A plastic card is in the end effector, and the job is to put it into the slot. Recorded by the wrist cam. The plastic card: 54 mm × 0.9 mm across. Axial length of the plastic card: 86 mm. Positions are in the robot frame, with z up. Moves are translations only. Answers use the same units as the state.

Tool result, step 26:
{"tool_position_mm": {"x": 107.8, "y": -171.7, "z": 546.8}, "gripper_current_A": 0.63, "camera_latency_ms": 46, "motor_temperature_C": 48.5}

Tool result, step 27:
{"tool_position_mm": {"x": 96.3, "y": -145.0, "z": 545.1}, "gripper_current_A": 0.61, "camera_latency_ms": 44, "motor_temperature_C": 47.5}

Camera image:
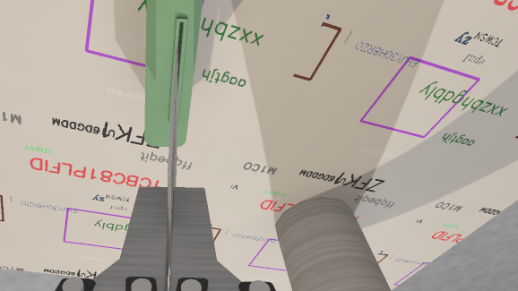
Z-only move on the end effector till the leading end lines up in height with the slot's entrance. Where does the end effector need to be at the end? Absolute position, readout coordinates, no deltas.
{"x": 96.3, "y": -145.0, "z": 518.3}
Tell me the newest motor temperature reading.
47.5 C
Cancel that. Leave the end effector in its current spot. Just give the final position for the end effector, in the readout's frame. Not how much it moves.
{"x": 96.3, "y": -145.0, "z": 545.1}
